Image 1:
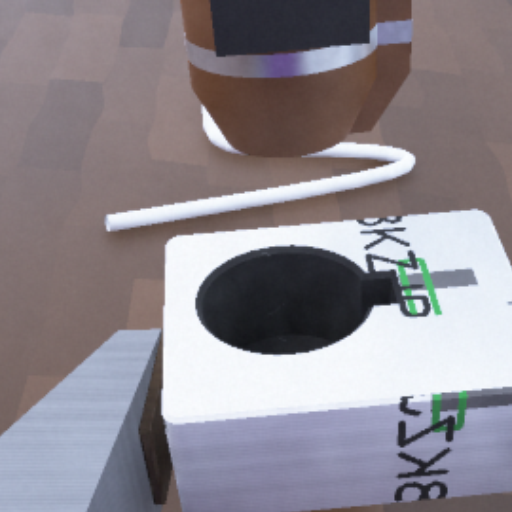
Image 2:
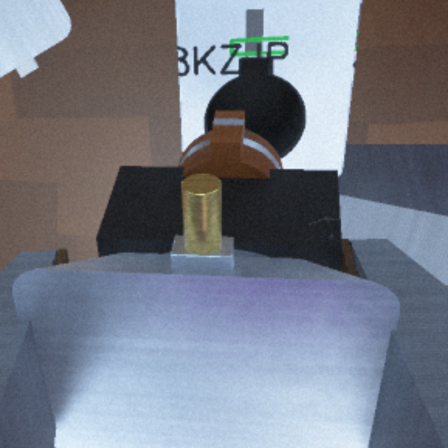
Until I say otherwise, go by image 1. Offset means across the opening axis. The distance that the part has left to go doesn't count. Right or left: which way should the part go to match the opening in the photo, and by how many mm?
Left, 1.4 mm
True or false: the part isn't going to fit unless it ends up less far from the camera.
True
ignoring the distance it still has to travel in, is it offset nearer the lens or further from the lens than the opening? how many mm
further from the lens, 5.4 mm
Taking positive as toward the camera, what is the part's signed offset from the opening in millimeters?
-5.4 mm
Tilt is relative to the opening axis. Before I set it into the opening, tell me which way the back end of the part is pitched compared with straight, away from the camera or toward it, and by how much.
Away from the camera by 6.6°
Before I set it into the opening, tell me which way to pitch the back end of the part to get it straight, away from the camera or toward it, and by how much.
Toward the camera by 6.6°
